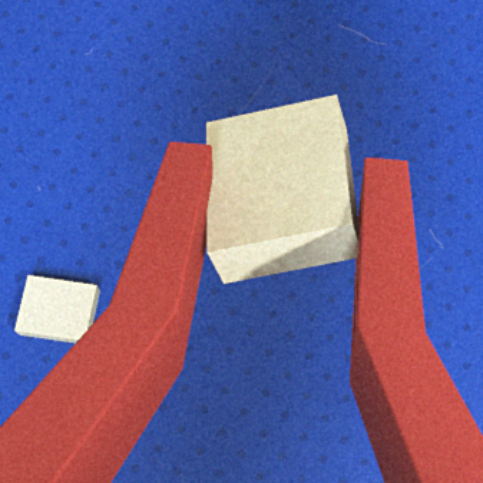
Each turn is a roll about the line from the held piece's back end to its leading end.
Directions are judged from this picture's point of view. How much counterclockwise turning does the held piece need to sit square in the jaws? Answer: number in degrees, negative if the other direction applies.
-15
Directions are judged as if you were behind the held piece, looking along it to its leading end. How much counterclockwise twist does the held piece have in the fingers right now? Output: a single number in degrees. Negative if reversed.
15
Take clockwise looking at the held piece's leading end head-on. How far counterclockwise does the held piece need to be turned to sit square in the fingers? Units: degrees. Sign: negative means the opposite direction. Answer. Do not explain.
15
